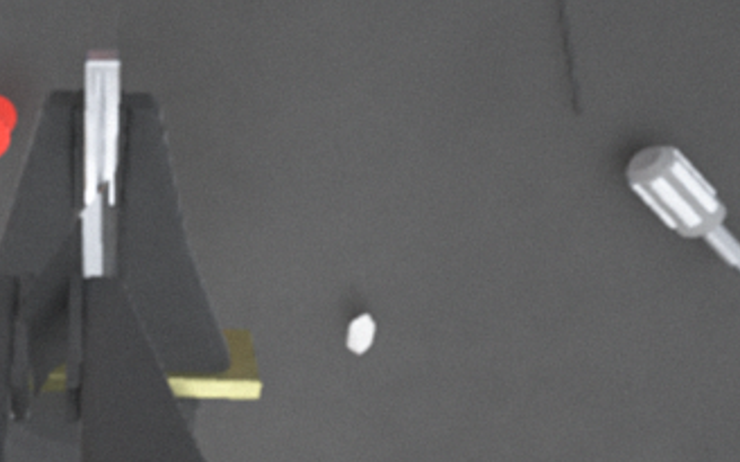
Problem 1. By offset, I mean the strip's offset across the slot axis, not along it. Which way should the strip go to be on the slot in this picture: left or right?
left
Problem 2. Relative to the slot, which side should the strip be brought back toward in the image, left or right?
Left
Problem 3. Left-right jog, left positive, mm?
1.3 mm
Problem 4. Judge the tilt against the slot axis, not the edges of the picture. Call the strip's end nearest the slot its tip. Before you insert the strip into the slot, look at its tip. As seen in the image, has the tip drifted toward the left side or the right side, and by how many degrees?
The right side, 27 degrees
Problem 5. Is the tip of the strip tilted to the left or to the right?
The tip is tilted to the right.
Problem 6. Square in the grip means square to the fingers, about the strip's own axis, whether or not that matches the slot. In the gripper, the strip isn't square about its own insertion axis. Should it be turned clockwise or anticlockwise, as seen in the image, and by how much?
clockwise, 2°
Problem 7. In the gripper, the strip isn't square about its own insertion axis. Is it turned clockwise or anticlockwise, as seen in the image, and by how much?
anticlockwise, 2°
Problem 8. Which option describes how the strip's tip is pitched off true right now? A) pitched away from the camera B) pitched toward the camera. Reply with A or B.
B
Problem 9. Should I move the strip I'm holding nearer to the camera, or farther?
I should move it nearer.
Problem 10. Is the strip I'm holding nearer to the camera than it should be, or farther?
It's farther than it should be.
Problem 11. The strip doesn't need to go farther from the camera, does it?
No, it doesn't.
